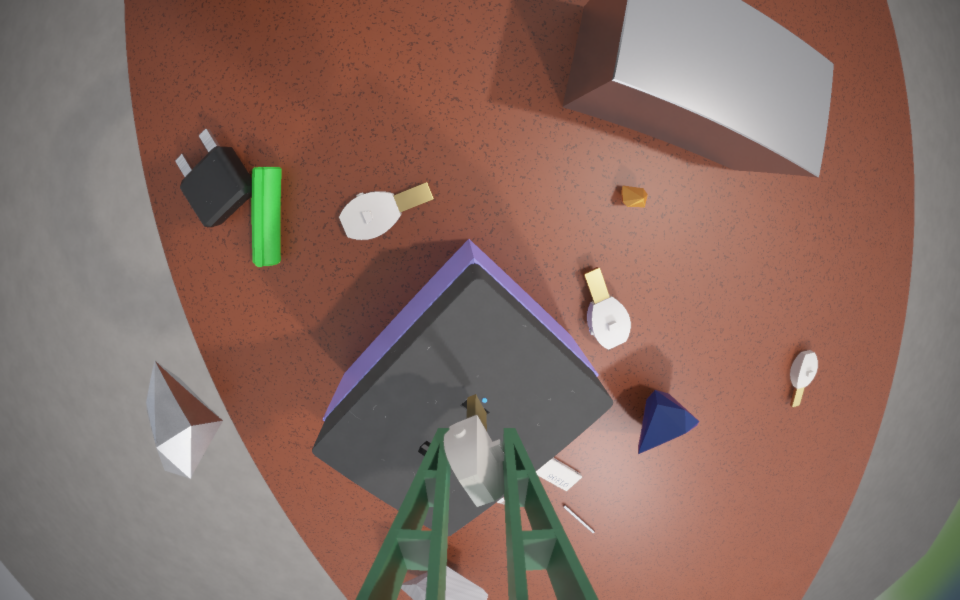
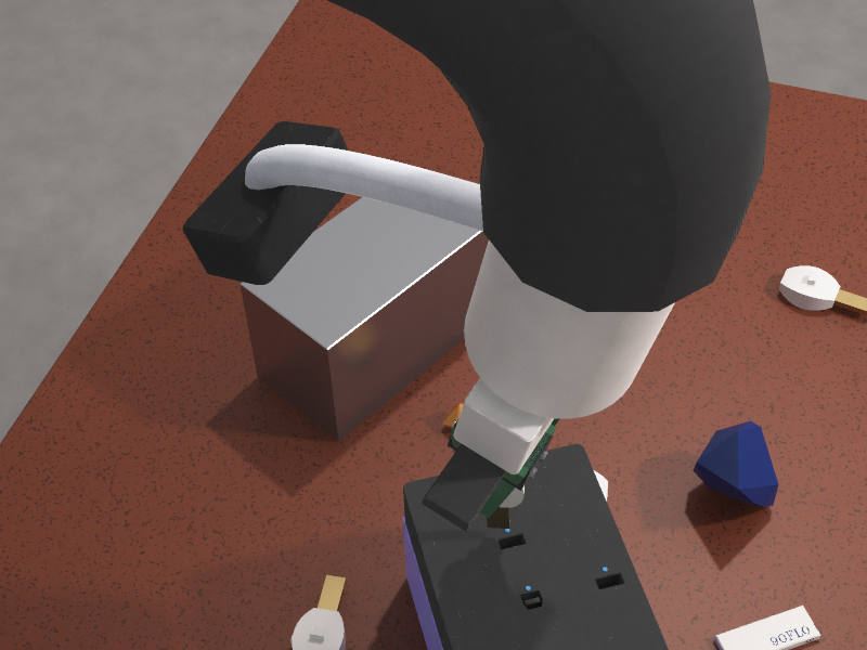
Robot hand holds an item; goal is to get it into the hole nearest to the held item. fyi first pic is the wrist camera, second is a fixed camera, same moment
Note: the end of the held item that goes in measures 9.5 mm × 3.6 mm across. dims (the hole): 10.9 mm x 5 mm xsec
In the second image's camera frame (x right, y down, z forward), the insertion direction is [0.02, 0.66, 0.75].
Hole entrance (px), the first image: (474, 408)
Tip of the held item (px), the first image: (476, 404)
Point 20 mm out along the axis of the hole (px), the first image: (478, 436)
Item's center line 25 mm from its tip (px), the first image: (476, 441)
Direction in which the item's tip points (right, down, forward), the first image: [-0.01, -0.28, 0.96]
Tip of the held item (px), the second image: (498, 524)
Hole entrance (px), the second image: (511, 541)
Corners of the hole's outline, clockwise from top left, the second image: (497, 539), (521, 533), (525, 543), (500, 549)
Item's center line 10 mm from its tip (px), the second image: (498, 512)
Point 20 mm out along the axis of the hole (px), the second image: (512, 515)
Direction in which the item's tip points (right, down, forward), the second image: [0.07, 0.63, 0.78]
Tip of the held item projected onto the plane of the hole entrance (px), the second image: (498, 534)
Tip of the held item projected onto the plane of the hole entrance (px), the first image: (475, 395)

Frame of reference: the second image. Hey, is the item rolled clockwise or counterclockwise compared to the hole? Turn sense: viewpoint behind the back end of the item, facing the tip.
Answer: Clockwise

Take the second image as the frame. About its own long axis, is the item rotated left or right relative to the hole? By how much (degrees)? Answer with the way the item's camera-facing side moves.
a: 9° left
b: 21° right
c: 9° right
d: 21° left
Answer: d

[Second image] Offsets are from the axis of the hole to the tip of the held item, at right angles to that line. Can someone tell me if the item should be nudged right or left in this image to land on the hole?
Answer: It should be nudged right.

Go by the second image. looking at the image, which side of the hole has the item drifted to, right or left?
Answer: left

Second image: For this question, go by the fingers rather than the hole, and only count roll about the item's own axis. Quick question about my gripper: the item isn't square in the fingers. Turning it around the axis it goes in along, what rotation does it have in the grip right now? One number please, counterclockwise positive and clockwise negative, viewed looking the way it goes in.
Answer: 26°

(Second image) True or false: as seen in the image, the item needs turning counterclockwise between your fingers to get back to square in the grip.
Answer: False

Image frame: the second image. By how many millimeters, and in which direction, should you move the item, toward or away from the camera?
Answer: 3.4 mm toward the camera

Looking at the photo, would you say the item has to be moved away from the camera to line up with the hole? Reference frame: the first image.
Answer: Yes
